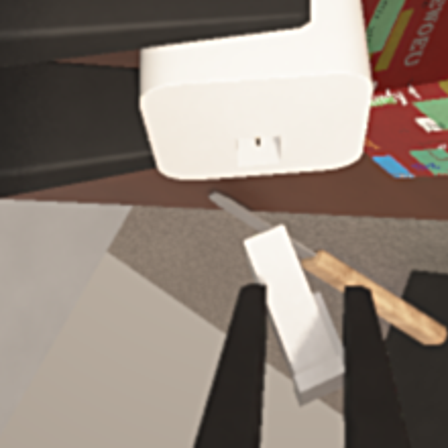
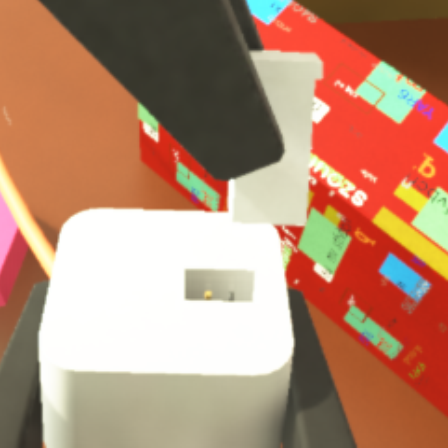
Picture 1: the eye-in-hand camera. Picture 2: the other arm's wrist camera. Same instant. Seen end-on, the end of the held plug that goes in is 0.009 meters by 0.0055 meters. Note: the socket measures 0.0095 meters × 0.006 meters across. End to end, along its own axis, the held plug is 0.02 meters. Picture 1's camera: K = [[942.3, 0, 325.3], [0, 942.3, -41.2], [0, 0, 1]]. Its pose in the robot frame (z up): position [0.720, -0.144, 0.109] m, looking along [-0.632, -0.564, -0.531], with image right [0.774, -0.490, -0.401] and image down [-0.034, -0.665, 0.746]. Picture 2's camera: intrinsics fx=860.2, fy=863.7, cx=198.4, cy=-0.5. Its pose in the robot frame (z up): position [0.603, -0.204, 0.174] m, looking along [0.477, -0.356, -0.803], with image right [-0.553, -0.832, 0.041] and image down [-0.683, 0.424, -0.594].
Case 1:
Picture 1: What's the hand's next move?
Swing the held plug's rear end 18 degrees to the left, pivoting on its leading end. Move the held plug 0.0050 m toward the viewer. Then slide it straight in.

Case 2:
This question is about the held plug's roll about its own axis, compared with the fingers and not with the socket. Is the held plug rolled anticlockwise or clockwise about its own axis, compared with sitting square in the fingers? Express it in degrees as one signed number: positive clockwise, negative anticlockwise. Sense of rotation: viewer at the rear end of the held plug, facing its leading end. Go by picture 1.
0

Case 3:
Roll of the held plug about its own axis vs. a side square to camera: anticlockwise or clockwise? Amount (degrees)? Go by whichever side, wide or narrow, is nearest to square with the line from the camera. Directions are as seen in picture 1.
5 degrees clockwise

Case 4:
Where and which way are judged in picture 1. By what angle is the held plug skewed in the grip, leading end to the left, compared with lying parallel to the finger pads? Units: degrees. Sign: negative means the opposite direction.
24
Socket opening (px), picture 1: (258, 151)
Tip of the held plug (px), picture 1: (264, 242)
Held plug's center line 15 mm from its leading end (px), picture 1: (306, 350)
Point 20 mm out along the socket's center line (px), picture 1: (267, 300)
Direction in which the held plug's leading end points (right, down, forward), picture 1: [-0.39, -0.77, 0.50]
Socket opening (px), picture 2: (220, 284)
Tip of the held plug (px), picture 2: (266, 217)
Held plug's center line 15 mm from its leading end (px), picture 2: (273, 97)
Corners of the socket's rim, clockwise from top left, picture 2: (184, 267), (256, 269), (259, 303), (183, 300)
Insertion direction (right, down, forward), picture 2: [-0.04, 0.91, 0.41]
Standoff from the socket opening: 0.0110 m
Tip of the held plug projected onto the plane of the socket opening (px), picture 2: (259, 285)
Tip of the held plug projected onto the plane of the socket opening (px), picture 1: (259, 165)
